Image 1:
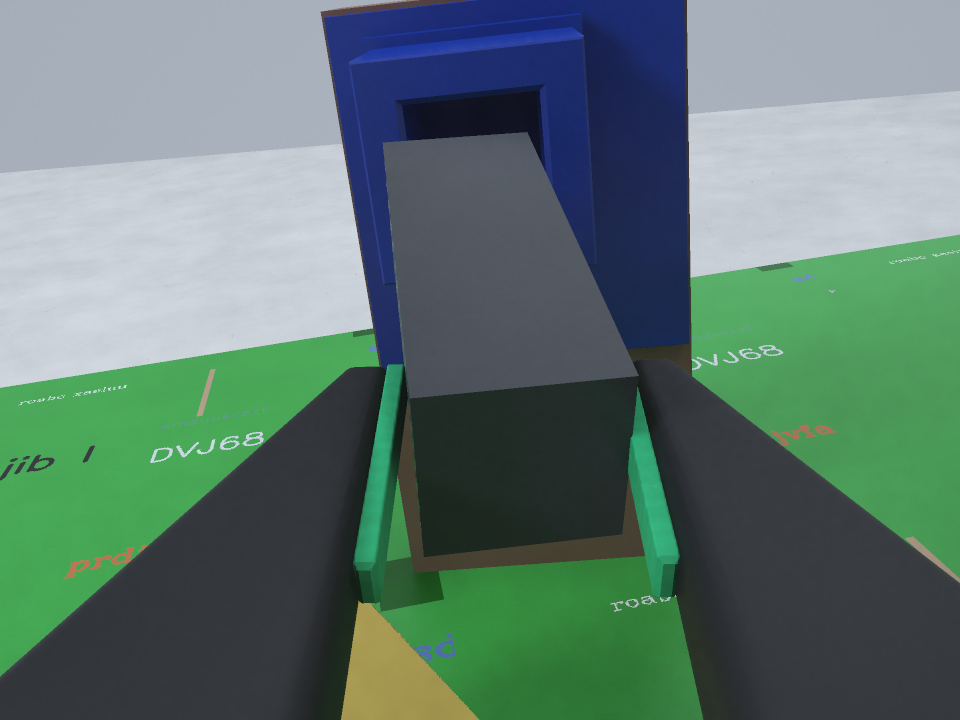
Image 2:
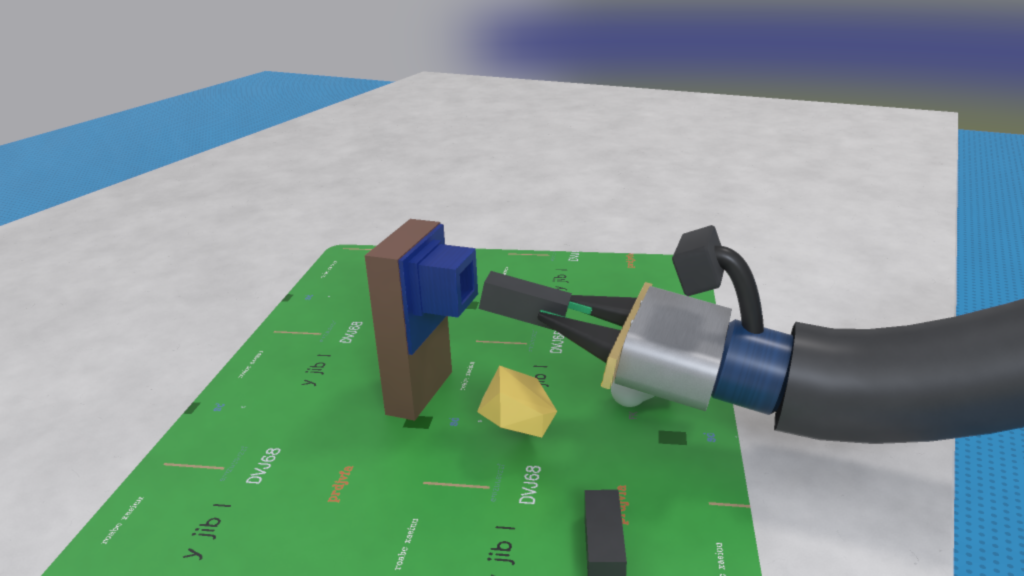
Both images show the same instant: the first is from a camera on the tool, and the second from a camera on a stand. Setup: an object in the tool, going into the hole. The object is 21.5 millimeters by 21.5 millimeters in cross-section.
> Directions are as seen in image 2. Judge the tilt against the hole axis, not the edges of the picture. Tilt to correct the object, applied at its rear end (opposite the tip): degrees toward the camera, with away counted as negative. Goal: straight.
13°

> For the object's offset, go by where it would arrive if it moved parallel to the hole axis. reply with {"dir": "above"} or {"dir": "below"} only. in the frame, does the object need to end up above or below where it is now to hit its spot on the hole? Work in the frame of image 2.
{"dir": "above"}

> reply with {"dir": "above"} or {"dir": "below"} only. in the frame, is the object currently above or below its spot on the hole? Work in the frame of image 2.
{"dir": "below"}

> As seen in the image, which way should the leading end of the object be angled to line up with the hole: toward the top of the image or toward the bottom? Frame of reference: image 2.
bottom

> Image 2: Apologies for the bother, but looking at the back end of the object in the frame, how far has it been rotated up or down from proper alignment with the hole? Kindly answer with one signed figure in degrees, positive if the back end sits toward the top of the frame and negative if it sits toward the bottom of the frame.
-8°

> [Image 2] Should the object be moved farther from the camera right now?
Yes

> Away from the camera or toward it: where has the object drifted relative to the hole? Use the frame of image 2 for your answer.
Toward it

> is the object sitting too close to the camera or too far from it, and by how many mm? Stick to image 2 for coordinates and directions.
too close to the camera, 1 mm
